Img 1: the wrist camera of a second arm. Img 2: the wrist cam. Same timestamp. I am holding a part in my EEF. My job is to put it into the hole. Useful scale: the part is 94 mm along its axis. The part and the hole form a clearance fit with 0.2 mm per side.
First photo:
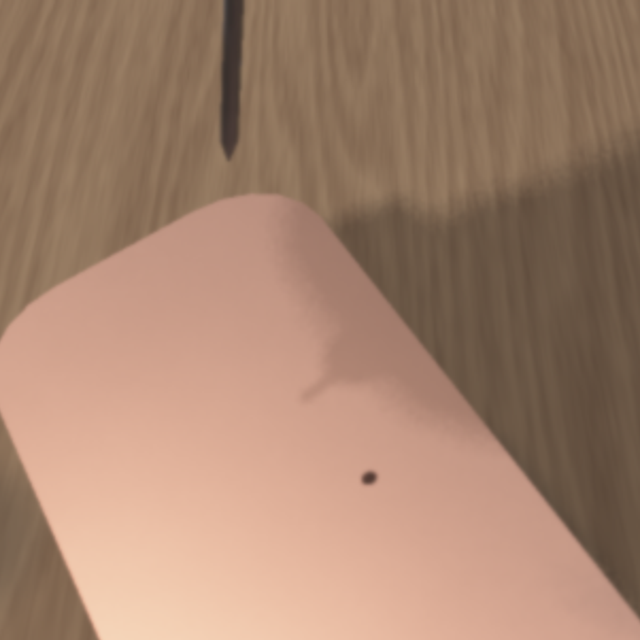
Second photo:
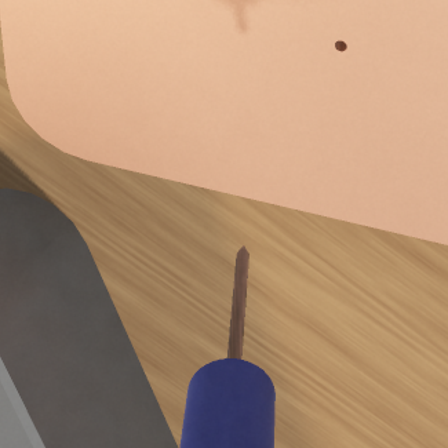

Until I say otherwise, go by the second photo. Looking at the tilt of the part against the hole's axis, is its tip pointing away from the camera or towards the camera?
Away
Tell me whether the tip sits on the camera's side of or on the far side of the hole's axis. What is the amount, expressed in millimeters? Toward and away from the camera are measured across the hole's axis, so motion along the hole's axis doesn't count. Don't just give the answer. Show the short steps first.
The second photo: tip at [243, 246], hole at [340, 46]
The first photo: tip at [228, 160], hole at [369, 478]
Let g be the gap along the axis, d the offset away from the second photo's camera, and s the offset to the right in the second photo
s ≈ -1.5 mm
In the second photo it looks 31.1 mm out along the axis: 0.58 g + 0.82 d = 31.1
In the first photo it looks -1.1 mm across the axis (right is positive): -1.0 d - 0.08 s = -1.1
Solving: g = 51.9 mm, d = 1.2 mm
Answer: 1.2 mm to the far side
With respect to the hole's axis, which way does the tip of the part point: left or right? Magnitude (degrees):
9° left
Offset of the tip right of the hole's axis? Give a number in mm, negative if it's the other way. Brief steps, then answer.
Tip at [243, 246], hole at [340, 46]
Gap along the axis ≈ 52.0 mm
Pushed straight in, it lands at [330, 47]
Its miss has a component of 8.9 px left
Scale that way ≈ 5.85 px/mm
Offset = 8.9 / 5.85 = 1.5 mm
Answer: -1.5
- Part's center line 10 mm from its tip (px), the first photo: [231, 80]
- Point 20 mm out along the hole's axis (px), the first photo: [328, 377]
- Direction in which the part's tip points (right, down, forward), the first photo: [-0.09, 0.52, 0.85]
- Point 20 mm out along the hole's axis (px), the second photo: [311, 113]
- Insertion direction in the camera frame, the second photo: [0.25, -0.66, 0.71]
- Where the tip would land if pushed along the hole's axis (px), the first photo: [357, 472]
